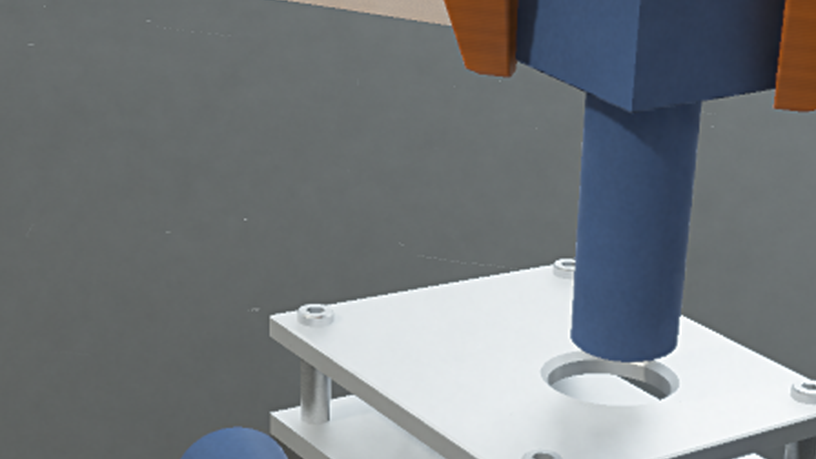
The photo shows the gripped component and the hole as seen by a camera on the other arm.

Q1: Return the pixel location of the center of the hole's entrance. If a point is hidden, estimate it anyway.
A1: [610, 376]

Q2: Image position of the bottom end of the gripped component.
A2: [624, 338]

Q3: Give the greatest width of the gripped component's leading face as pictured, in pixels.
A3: 108

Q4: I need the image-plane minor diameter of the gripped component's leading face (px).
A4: 46

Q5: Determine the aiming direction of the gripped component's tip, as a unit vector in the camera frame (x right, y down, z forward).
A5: [-0.08, 0.87, 0.49]

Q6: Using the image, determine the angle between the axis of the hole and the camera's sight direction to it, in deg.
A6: 67

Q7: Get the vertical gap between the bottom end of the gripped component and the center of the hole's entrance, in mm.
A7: 8.7

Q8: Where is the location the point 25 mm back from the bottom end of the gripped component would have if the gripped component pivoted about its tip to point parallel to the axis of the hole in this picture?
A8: [638, 182]

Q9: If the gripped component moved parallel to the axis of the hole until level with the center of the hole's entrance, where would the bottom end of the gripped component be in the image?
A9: [619, 389]

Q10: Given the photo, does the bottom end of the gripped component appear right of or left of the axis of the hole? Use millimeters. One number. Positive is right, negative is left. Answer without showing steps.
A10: 1.7

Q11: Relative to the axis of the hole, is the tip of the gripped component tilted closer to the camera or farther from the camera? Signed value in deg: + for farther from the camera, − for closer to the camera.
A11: 3

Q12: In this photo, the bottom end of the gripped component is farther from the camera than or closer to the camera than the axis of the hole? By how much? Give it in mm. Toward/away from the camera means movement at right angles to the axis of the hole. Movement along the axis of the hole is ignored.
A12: 5.0 mm closer

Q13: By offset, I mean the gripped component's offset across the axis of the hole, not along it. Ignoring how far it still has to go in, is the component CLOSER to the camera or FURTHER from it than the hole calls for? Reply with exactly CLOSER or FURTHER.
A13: CLOSER
